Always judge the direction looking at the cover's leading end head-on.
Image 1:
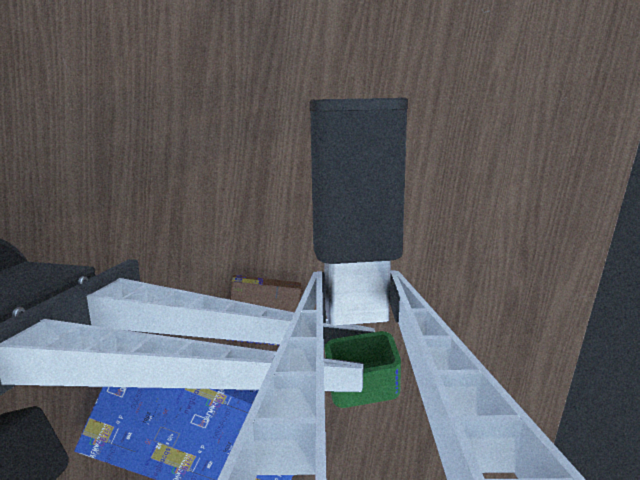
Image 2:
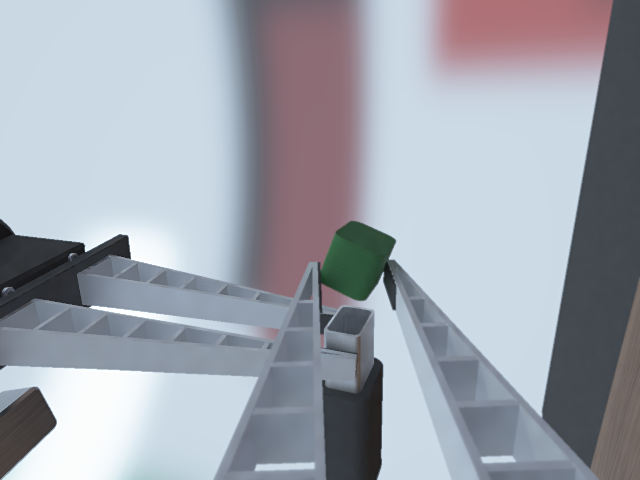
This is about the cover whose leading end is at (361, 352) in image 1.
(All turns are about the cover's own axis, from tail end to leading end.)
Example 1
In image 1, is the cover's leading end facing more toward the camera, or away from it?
toward

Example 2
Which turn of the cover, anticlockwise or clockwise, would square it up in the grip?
clockwise

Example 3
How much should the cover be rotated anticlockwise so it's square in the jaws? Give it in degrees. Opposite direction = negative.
-22
